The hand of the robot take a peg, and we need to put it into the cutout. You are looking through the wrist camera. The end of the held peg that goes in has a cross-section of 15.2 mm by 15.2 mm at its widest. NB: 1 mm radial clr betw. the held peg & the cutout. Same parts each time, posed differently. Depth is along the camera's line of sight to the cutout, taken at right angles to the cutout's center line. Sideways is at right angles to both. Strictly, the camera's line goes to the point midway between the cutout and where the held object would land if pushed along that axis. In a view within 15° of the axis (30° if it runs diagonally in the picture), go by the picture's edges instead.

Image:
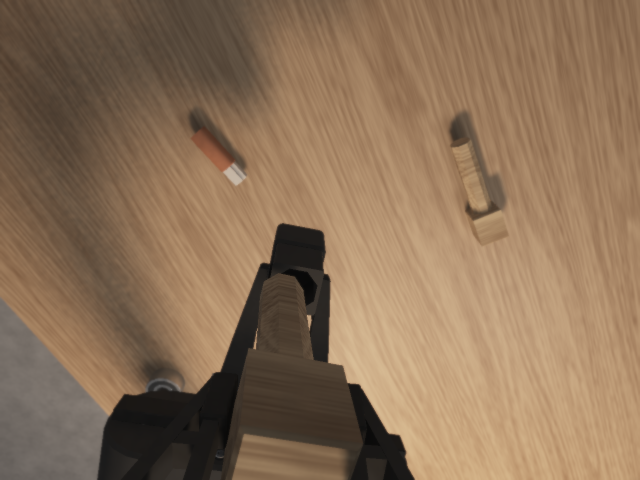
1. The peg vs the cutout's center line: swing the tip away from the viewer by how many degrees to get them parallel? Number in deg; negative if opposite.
-3

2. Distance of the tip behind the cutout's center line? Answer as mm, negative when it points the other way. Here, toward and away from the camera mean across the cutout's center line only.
-1.5

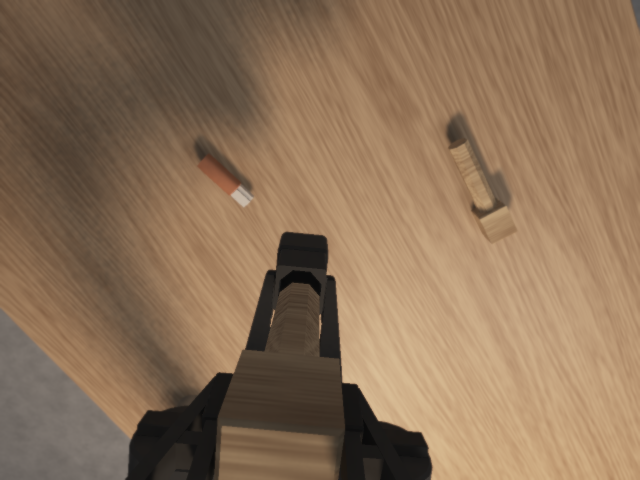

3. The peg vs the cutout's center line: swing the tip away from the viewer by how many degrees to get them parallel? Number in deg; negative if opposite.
-3

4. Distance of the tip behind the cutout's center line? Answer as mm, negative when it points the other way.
-0.4

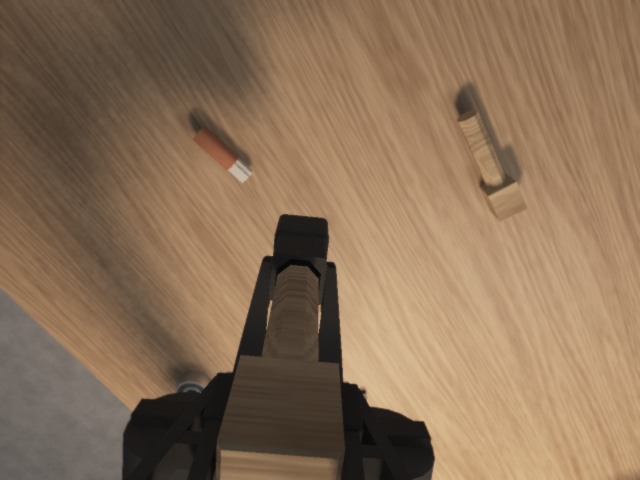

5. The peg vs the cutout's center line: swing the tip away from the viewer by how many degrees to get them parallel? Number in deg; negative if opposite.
0

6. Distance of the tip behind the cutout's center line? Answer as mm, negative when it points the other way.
0.0

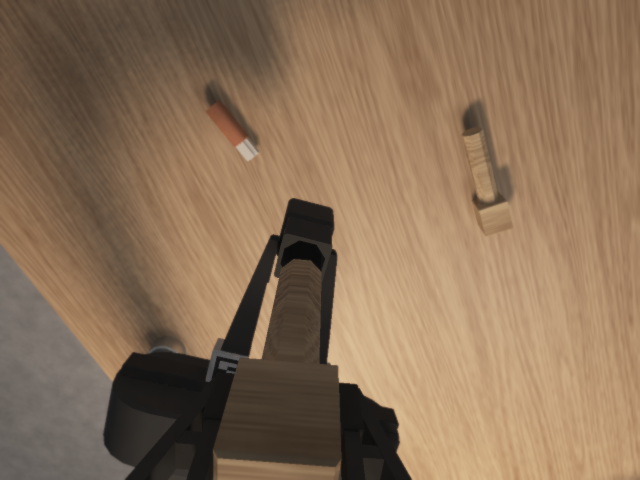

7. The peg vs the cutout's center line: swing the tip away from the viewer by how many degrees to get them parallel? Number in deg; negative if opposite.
1

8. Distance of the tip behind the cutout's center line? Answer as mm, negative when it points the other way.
-0.9

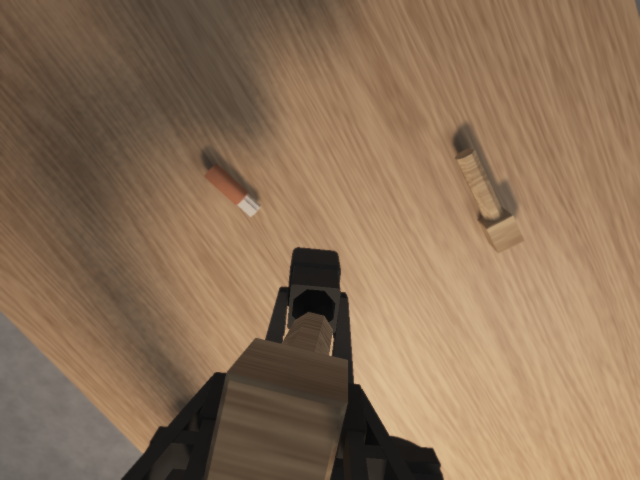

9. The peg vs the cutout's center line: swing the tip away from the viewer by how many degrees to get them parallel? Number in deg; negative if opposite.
-15

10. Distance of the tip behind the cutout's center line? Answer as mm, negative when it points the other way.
4.4

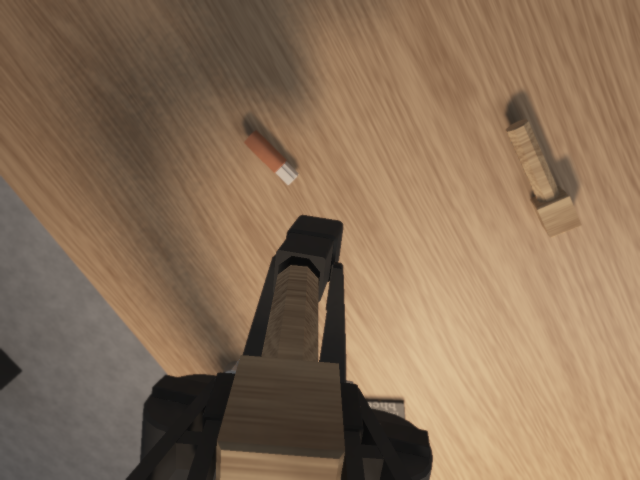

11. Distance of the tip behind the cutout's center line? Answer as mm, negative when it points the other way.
-3.4

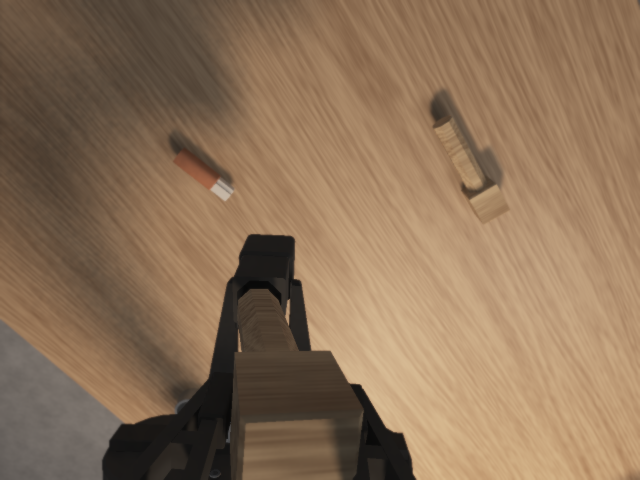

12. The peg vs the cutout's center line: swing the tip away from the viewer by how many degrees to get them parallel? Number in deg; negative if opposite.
-11

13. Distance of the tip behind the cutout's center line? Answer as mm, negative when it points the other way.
0.6

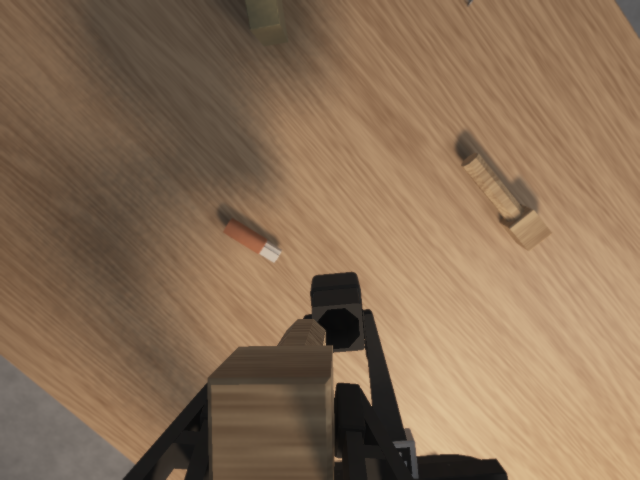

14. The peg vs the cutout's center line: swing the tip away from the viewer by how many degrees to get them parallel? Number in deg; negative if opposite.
-11

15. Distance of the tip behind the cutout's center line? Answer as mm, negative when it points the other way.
0.6
